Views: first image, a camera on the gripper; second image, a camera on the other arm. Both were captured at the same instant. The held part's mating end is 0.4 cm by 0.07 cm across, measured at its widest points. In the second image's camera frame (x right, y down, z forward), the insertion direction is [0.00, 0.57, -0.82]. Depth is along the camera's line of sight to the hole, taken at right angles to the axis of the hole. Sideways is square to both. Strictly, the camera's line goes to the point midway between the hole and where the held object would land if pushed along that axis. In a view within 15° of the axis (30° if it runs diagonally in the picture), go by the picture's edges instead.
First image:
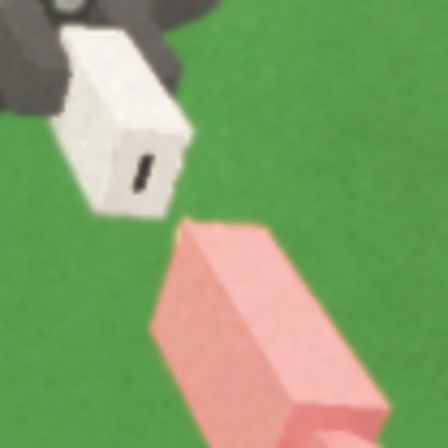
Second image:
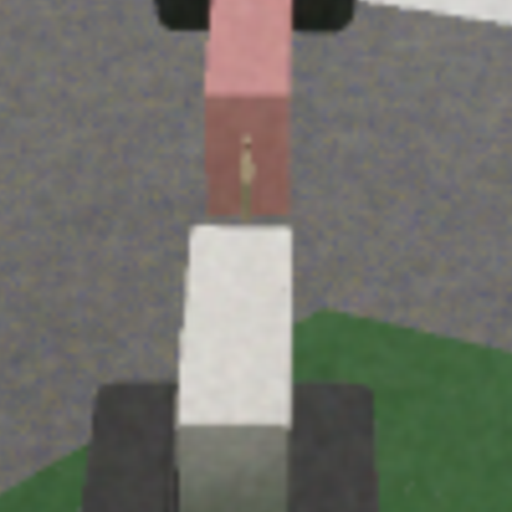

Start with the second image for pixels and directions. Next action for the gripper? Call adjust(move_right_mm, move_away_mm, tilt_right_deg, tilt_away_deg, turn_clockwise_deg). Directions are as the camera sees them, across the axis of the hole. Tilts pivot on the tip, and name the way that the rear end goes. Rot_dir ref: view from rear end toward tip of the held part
adjust(0.0, 0.0, 0, 0, 0)

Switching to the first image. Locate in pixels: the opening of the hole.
(143,173)

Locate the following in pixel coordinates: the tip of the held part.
(180,235)

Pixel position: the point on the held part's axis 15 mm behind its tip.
(236,329)

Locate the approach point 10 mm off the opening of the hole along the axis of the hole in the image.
(173,224)

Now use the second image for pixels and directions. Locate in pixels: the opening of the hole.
(242,285)

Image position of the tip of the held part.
(245,202)

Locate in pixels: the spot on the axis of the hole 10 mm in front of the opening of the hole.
(245,214)

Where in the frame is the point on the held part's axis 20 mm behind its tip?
(250,83)

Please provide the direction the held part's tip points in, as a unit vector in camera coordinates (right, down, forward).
[0.00, 0.57, -0.82]

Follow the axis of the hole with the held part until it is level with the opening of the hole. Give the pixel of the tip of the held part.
(242,285)

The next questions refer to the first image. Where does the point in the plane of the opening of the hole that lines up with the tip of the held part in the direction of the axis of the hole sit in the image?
(143,173)
